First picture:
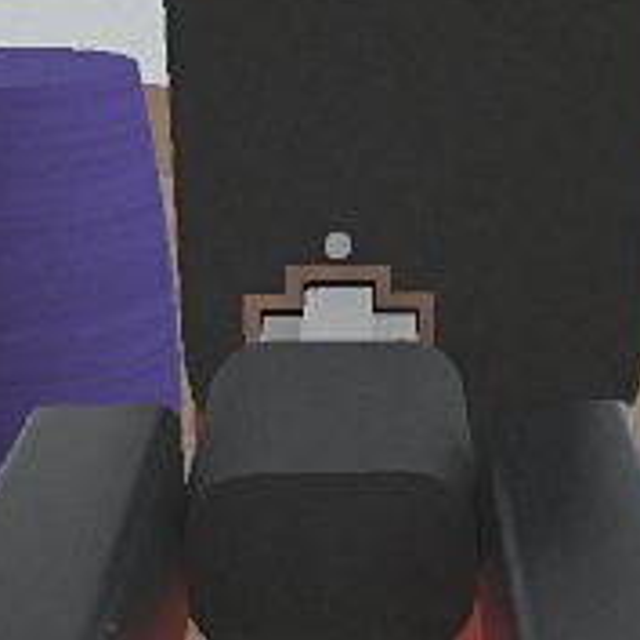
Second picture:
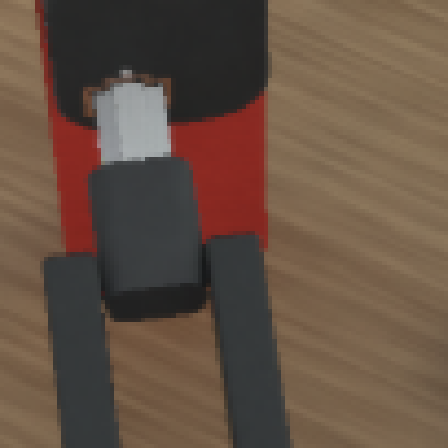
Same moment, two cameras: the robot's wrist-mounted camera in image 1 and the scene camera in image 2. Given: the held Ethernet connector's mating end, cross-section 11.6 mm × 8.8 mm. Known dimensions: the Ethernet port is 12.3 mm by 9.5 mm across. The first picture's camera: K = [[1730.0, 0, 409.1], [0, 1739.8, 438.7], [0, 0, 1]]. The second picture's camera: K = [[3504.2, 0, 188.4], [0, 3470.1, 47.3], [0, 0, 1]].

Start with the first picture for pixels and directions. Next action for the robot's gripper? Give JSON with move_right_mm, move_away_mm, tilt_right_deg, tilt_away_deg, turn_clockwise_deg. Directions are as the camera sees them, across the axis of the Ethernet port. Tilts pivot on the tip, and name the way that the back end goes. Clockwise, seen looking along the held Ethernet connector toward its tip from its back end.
{"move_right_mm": -0.1, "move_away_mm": -0.1, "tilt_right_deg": 0, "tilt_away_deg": 0, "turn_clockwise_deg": 0}
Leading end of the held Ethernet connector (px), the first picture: (340,355)
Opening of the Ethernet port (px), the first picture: (340,353)
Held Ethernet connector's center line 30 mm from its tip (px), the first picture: (334,504)
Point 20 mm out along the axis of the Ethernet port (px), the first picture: (334,444)
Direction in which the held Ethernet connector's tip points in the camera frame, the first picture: [-0.02, -0.35, 0.94]
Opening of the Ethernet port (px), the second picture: (127,97)
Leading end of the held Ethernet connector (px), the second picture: (128,98)
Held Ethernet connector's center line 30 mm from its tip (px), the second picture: (150,253)
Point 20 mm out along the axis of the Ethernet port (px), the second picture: (141,199)
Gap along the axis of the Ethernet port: 0.2 mm
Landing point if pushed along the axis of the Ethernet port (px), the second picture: (128,97)
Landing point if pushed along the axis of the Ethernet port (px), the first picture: (340,355)

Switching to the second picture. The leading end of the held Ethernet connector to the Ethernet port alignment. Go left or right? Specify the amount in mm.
Left, 0.1 mm
